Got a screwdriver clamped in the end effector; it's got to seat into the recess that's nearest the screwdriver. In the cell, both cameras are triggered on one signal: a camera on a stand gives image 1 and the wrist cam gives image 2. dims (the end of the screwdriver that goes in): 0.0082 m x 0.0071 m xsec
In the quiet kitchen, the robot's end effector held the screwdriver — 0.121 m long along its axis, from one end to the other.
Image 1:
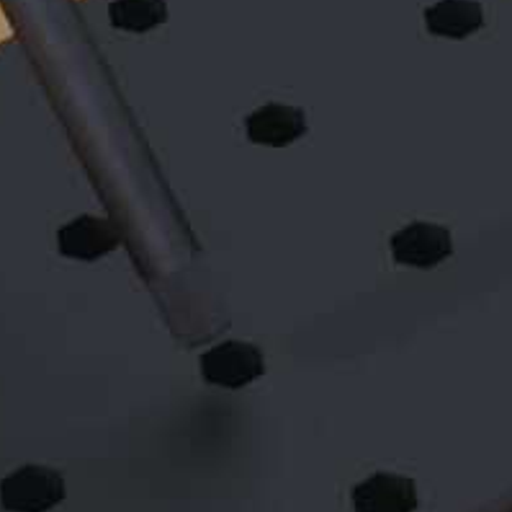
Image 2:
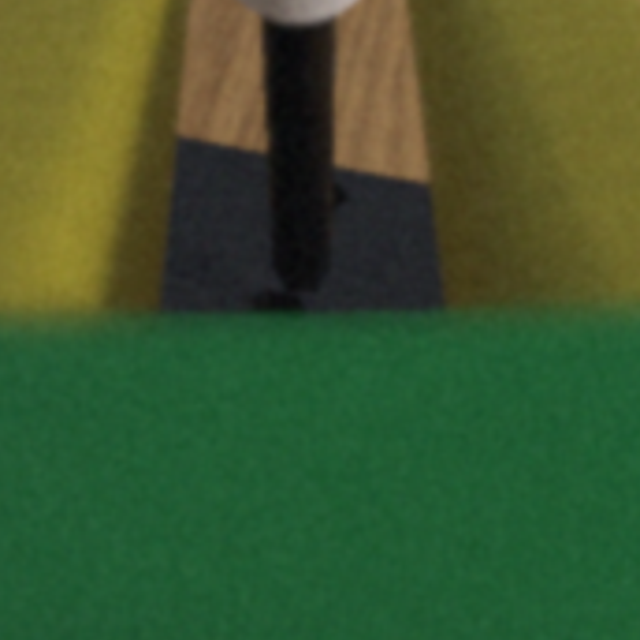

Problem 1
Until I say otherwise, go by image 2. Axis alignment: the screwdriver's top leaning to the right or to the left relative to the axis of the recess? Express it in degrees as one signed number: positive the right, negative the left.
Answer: -3

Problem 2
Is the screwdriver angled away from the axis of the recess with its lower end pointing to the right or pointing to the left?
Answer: right

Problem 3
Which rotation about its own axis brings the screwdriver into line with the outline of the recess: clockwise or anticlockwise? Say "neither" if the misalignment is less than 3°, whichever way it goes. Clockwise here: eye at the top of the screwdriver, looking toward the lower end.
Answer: clockwise

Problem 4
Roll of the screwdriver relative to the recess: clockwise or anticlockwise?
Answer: anticlockwise

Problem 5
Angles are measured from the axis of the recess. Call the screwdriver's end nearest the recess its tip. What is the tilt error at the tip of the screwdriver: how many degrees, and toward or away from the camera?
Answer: 30° away from the camera

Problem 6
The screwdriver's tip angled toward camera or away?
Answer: away
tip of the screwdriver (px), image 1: (205, 332)
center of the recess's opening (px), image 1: (232, 364)
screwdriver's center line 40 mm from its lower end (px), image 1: (57, 41)
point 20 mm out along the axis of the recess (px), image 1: (215, 248)
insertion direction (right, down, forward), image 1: [0.01, 0.64, 0.77]
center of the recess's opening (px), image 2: (276, 307)
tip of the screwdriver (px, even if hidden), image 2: (301, 268)
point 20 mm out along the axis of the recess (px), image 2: (287, 191)
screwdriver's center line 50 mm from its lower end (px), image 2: (299, 97)
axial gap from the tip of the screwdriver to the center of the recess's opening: 8 mm
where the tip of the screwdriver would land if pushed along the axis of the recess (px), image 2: (297, 311)
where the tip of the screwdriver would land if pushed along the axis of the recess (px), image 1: (212, 375)

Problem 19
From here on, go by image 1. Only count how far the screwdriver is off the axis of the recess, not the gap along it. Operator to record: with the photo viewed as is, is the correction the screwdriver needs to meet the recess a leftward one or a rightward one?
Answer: Rightward

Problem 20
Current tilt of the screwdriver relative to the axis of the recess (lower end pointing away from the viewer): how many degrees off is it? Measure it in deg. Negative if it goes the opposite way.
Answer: -25

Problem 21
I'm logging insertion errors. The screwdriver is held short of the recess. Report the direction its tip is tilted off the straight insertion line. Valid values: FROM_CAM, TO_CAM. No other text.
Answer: TO_CAM

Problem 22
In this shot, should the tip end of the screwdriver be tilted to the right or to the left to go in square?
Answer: It should be tilted to the left.
